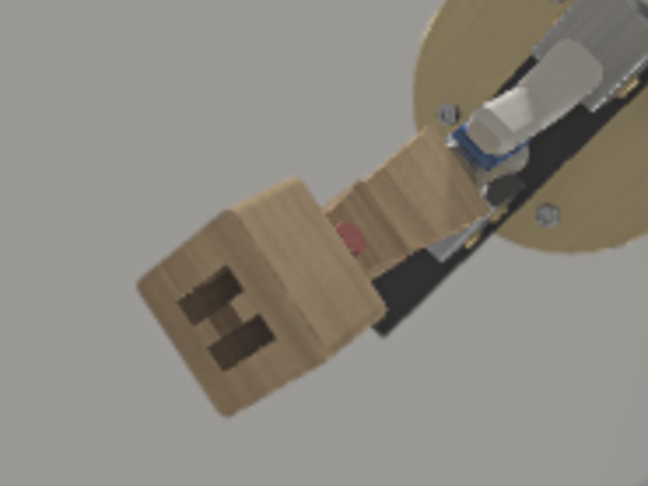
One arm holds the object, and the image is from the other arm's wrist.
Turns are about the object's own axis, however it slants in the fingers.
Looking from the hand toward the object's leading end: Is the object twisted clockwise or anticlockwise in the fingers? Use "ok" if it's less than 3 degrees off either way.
anticlockwise

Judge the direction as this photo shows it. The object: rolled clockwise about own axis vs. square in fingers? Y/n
yes

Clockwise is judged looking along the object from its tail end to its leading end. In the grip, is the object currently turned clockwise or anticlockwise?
anticlockwise

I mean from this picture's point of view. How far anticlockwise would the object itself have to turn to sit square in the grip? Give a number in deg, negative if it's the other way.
+12

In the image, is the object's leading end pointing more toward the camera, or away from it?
toward
